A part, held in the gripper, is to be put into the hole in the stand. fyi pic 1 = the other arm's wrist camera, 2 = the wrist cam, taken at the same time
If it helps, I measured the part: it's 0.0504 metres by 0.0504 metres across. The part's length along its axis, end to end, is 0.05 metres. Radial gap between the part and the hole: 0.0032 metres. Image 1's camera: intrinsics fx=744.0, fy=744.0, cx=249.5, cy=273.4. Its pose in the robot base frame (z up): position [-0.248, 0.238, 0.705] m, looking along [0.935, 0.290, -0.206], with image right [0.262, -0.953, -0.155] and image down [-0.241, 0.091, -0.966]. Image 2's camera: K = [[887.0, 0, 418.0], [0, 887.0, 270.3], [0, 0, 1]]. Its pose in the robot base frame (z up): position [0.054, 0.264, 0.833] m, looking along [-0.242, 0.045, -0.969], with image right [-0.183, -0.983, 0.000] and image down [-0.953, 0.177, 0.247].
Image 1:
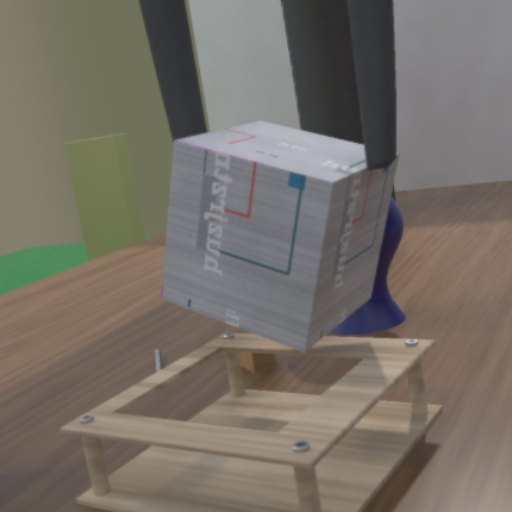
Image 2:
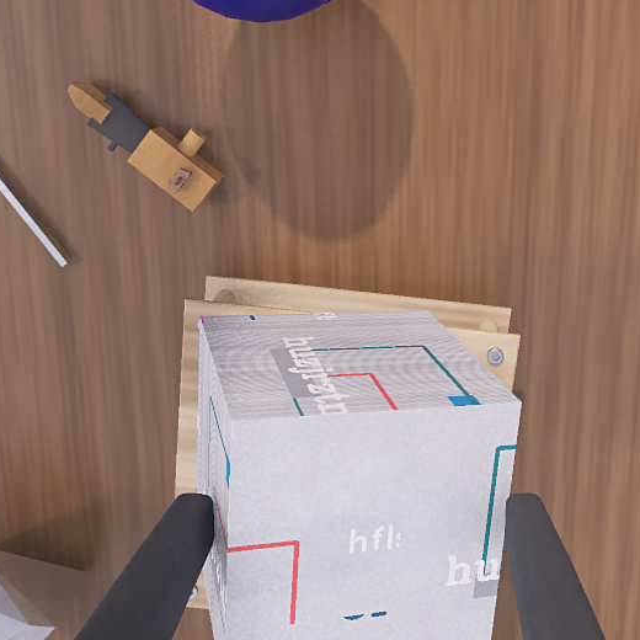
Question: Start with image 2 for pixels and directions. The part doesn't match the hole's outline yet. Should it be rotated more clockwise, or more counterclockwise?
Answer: It should be rotated more clockwise.

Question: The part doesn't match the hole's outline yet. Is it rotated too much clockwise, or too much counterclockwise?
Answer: It's rotated too much counterclockwise.

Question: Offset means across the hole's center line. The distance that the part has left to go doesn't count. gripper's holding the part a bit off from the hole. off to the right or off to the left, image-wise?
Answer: to the left

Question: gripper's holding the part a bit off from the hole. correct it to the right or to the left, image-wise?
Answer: to the right

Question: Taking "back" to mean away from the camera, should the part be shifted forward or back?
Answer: back

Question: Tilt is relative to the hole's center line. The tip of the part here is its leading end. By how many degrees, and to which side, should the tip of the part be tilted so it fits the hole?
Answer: 19° to the right

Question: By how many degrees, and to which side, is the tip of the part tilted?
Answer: 19° to the left

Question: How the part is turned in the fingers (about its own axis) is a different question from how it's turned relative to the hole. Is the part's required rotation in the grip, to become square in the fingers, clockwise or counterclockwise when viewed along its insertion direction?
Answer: Counterclockwise

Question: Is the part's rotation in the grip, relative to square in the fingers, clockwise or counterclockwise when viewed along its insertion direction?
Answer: Clockwise

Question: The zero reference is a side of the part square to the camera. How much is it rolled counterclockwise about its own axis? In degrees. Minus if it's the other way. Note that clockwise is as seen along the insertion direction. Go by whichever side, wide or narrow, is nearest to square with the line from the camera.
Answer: -27
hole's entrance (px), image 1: (244, 382)
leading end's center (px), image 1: (270, 298)
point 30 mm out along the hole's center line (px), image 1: (228, 286)
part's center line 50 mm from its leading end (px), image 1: (291, 147)
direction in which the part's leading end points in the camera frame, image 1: [-0.12, 0.92, 0.39]
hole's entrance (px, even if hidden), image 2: (322, 481)
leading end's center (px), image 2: (312, 418)
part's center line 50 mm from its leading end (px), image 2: (373, 543)
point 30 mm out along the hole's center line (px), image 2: (308, 546)
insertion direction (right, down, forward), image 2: [0.00, -0.25, 0.97]
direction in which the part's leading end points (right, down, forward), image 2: [-0.32, -0.28, 0.90]
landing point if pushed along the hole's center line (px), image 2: (321, 387)
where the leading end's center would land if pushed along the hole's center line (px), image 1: (278, 353)

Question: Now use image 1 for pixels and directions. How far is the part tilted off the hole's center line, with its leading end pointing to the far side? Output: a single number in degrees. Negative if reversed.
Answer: 12

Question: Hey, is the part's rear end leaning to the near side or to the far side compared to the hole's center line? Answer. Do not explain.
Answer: near side
